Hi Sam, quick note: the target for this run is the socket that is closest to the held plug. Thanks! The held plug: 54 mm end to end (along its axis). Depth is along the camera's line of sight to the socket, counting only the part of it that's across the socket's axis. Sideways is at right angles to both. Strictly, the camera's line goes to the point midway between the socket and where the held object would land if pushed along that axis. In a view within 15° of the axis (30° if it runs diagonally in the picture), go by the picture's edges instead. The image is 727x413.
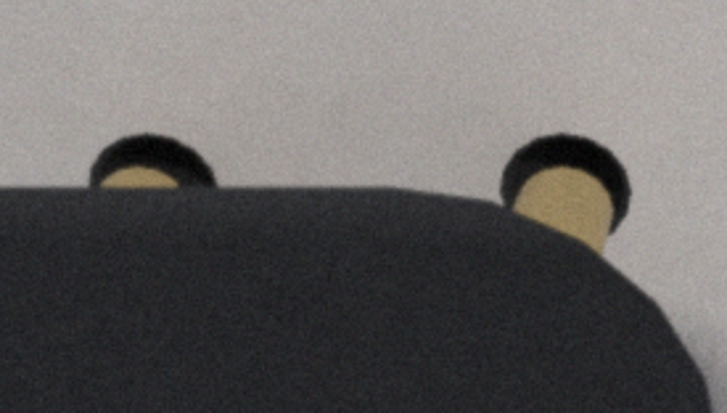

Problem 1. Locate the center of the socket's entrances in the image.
(360, 191)

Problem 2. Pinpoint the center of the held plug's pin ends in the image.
(356, 204)

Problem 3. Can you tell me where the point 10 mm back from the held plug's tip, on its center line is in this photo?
(294, 334)

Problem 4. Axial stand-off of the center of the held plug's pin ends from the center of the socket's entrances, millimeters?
1.6 mm

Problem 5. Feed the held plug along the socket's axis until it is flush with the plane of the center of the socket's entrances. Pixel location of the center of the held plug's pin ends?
(365, 186)

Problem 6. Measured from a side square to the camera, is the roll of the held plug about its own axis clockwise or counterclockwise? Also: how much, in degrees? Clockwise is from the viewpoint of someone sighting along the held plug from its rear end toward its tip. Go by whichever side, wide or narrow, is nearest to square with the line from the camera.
27° counterclockwise

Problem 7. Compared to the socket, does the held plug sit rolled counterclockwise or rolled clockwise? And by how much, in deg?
0°

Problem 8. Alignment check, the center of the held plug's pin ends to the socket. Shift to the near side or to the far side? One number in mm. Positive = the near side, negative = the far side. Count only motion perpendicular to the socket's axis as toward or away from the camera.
-0.4
